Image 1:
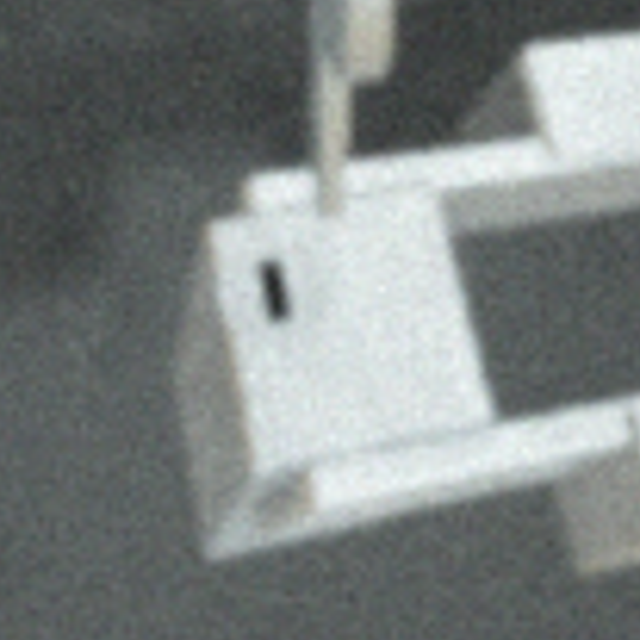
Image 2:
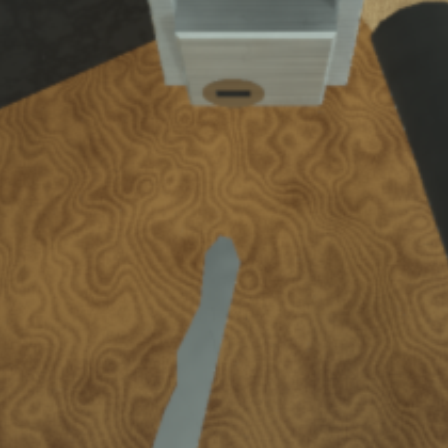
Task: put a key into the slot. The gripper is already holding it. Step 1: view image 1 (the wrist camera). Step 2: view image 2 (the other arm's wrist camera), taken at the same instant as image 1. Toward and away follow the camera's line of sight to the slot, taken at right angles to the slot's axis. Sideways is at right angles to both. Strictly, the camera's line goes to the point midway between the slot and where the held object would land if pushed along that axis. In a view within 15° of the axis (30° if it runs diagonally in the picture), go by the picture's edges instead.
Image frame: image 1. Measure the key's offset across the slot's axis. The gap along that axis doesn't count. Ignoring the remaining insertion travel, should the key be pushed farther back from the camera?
No.
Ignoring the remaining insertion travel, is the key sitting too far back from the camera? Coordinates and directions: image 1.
Yes.
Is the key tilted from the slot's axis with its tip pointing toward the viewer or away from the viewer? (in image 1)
Toward
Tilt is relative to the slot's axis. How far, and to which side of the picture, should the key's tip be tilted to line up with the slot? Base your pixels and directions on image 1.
10.4° to the left
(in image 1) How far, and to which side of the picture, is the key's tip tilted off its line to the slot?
10.4° to the right
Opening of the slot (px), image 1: (274, 290)
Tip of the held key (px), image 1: (326, 206)
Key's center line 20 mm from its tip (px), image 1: (327, 89)
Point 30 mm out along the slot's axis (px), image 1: (304, 208)
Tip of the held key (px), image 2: (225, 238)
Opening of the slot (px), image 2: (233, 93)
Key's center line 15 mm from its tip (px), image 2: (199, 343)
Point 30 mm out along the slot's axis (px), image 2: (229, 259)
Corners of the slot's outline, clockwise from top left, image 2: (215, 90), (251, 90), (251, 96), (216, 96)
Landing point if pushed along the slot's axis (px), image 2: (230, 87)
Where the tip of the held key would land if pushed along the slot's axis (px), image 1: (296, 281)
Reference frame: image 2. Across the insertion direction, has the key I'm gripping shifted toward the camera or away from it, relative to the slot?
It has shifted toward the camera.
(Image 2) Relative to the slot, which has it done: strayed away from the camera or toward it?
toward
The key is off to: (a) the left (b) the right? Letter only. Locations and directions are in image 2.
a
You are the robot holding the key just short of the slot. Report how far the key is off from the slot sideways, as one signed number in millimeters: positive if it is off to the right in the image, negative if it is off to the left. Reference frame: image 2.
-0.6 mm
